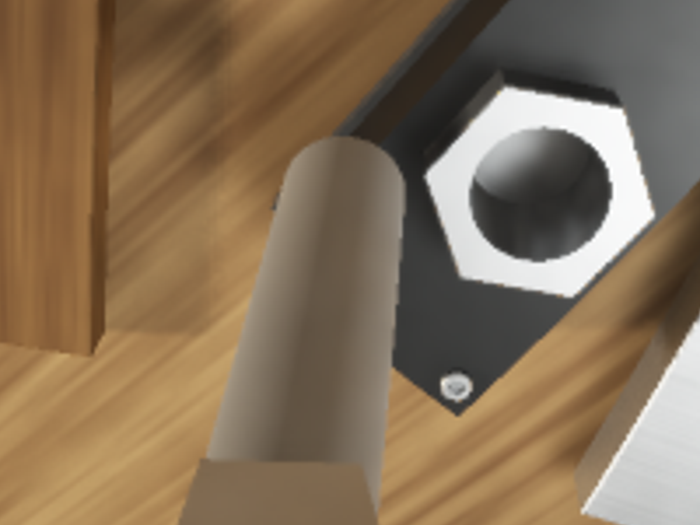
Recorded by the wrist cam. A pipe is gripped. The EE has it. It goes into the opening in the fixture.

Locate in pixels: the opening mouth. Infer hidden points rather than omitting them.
(541, 195)
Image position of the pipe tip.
(344, 191)
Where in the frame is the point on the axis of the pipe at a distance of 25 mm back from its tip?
(330, 270)
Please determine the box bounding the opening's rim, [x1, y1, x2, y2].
[469, 126, 611, 261]
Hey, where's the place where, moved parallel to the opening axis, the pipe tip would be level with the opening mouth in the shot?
(344, 188)
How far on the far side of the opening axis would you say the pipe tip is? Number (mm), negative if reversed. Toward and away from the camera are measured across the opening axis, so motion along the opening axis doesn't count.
-3.3
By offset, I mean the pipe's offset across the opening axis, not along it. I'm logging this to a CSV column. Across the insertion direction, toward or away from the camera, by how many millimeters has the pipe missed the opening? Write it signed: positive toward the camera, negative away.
3.3
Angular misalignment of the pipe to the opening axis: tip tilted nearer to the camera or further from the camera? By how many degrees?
6 deg nearer
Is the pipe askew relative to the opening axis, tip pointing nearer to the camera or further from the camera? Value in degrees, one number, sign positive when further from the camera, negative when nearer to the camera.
-6
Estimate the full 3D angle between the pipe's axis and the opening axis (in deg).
7
